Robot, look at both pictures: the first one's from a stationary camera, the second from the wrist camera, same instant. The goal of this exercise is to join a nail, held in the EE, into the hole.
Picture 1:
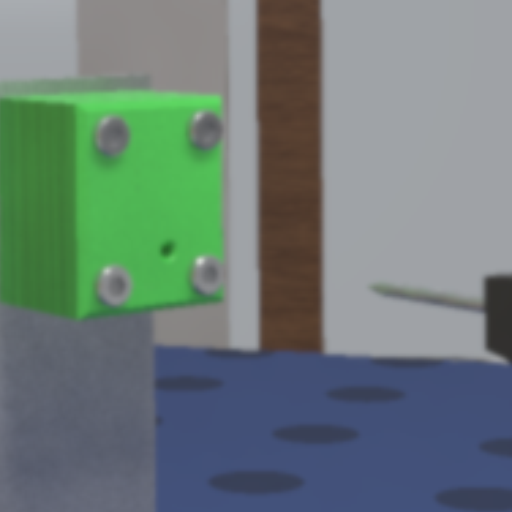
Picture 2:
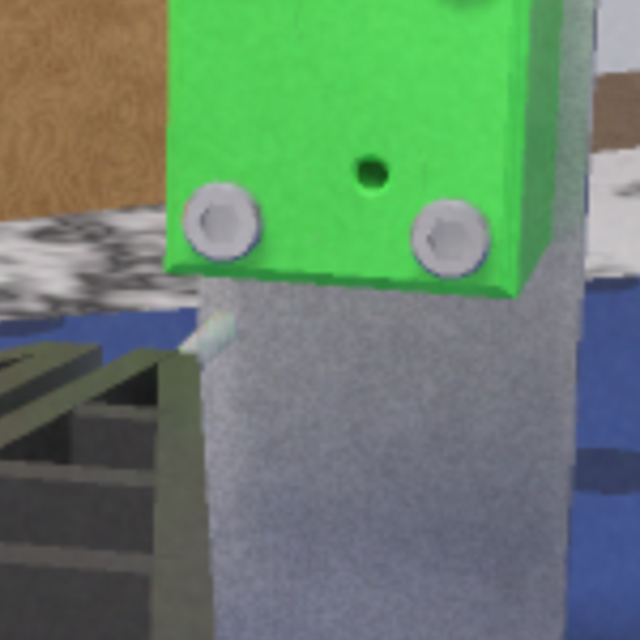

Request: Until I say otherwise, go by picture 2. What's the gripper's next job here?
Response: It's lined up and straight, so push it straight in.
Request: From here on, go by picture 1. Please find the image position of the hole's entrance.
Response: [168, 251]
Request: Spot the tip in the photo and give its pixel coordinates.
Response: [368, 286]
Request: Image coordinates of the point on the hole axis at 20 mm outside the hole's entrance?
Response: [241, 263]
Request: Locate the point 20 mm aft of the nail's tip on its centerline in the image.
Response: [463, 302]
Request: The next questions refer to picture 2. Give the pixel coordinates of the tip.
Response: [232, 316]
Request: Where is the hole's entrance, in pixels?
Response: [370, 175]
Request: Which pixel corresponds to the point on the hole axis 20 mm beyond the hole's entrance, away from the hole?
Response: [324, 223]
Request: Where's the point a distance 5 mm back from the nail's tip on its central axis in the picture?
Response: [215, 334]
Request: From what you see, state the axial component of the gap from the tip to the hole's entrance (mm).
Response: 50.8 mm
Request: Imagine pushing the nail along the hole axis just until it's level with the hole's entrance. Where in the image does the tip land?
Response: [368, 177]
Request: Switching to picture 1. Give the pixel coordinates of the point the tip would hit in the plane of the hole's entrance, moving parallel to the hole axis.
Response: [167, 252]
